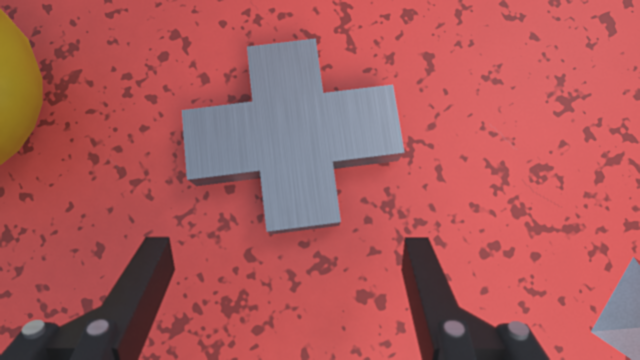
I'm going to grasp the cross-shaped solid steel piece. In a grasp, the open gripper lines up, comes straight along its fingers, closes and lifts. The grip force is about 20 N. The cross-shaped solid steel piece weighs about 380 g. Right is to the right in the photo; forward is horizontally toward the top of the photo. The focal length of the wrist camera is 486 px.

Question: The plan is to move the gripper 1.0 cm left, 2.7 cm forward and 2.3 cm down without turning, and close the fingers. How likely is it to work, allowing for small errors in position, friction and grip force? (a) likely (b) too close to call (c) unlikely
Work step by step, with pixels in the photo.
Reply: Open fingertips: (168, 183) and (362, 184)
Their height above the table: 1.1 cm
Way in: clear.
The fingers overlap it by 0.9 cm from their tips.
Width at the pads: 5.5 cm
Once gripped, the pads press on it about 10° from head-on.
Weight: about 380 g
Center of mass: (293, 136)
The pads can hold that.
Answer: a
